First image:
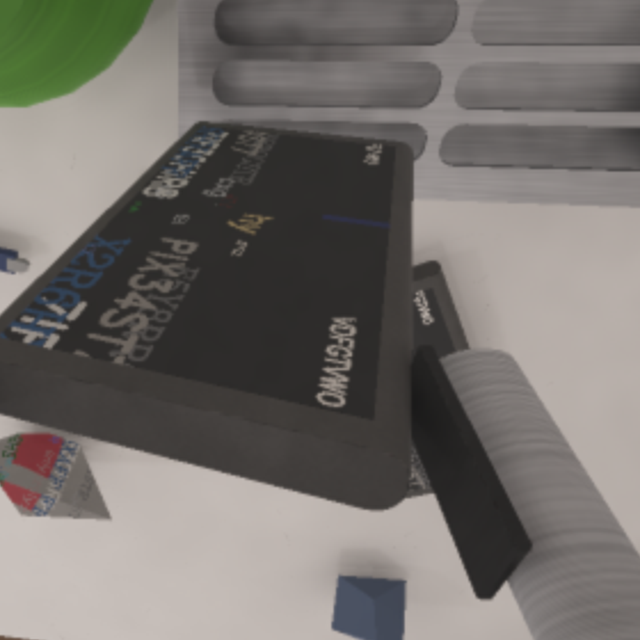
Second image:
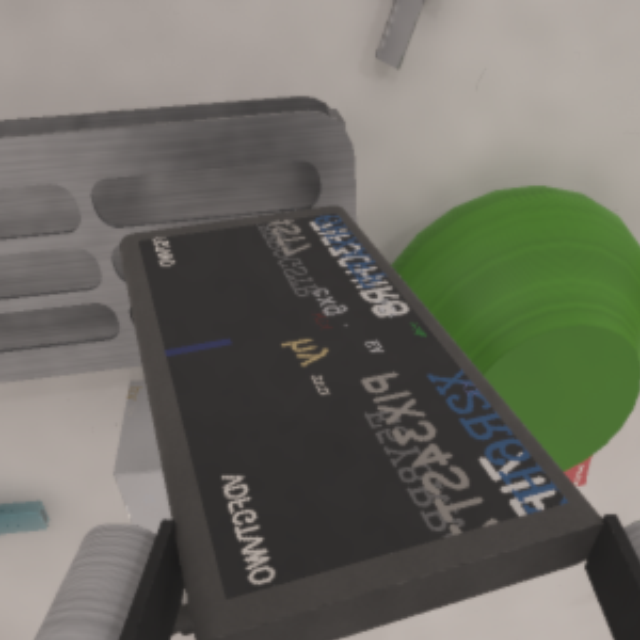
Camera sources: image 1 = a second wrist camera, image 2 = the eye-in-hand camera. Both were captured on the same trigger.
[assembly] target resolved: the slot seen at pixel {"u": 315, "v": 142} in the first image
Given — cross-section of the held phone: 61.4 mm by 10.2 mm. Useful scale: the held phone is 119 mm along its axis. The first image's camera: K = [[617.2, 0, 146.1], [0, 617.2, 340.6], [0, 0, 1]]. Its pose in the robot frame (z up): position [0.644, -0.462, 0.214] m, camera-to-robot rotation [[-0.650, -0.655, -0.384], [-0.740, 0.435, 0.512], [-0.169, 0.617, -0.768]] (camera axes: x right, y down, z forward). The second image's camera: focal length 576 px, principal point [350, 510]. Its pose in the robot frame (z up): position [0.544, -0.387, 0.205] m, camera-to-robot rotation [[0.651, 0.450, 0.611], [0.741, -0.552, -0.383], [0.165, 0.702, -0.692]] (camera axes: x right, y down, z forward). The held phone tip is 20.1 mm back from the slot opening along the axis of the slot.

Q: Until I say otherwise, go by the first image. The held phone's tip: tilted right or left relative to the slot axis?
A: right
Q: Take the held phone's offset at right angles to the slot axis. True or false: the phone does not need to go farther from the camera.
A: False
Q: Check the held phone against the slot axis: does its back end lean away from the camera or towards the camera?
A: towards
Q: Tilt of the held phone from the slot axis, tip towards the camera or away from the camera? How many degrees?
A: 6° away
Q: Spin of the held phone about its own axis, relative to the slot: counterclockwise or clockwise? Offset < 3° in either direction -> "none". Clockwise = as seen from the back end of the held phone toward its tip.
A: none
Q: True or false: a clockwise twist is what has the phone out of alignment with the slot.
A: True
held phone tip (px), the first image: [295, 149]
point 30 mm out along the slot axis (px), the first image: [320, 183]
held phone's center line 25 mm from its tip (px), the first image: [279, 179]
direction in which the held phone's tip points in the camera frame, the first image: [0.34, -0.54, 0.77]
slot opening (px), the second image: [209, 194]
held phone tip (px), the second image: [239, 238]
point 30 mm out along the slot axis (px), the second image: [208, 233]
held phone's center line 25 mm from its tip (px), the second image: [261, 282]
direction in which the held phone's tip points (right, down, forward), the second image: [-0.33, -0.71, 0.62]
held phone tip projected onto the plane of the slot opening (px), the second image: [237, 212]
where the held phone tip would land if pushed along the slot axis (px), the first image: [294, 124]
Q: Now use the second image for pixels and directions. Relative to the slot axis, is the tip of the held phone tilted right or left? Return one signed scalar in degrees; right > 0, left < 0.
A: -10
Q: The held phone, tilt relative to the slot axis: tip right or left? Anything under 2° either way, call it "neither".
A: left
